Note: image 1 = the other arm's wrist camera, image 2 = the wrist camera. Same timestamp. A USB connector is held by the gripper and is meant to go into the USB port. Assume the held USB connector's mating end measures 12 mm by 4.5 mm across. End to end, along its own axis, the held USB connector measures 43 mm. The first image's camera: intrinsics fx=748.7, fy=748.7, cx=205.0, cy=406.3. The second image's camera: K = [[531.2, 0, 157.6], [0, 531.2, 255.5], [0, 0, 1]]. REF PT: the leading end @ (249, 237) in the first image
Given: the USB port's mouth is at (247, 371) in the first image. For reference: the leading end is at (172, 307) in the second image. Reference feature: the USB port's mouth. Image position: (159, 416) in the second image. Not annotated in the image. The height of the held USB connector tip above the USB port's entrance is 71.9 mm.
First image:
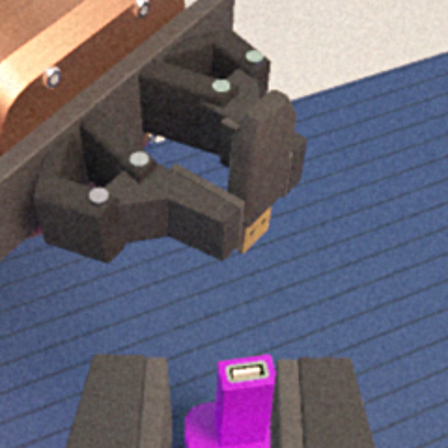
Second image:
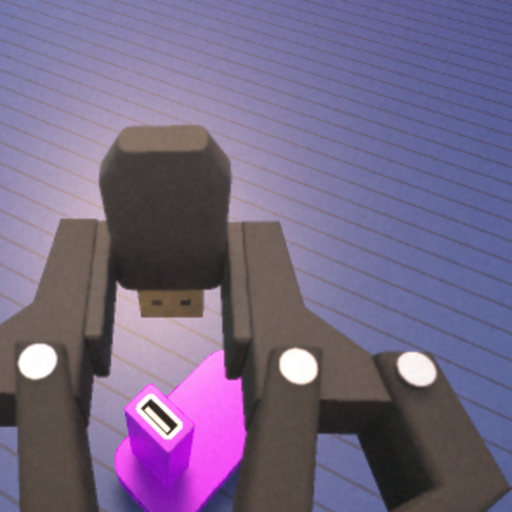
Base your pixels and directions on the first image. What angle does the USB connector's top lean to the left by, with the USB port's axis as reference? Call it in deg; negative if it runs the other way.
-2
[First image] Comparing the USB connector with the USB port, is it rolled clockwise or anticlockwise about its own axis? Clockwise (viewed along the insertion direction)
anticlockwise
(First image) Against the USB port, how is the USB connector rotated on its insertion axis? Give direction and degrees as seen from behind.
Anticlockwise 43°
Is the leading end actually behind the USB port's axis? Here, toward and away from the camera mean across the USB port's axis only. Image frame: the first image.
no
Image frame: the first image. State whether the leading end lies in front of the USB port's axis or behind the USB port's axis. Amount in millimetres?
1.2 mm in front
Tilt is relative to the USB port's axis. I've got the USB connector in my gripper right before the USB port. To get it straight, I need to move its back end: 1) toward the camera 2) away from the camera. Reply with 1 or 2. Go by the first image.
1
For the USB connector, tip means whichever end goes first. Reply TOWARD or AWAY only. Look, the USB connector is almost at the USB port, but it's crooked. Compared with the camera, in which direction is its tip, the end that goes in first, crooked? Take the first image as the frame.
TOWARD
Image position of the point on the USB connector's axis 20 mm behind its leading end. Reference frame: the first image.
(257, 182)
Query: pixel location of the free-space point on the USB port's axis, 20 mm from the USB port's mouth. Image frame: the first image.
(250, 340)
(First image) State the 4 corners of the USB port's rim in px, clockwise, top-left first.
(228, 368), (262, 363), (265, 375), (231, 379)
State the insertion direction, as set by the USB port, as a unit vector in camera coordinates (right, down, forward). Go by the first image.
[-0.01, 0.48, 0.88]
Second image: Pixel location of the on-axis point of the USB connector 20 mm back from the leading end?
(168, 245)
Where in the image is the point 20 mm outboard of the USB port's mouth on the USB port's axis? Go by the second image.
(158, 392)
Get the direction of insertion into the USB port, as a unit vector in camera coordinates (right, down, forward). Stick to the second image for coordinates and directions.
[0.01, 0.58, 0.81]
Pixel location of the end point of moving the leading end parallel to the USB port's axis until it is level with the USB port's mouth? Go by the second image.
(168, 425)
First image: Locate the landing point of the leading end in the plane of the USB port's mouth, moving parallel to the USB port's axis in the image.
(235, 373)
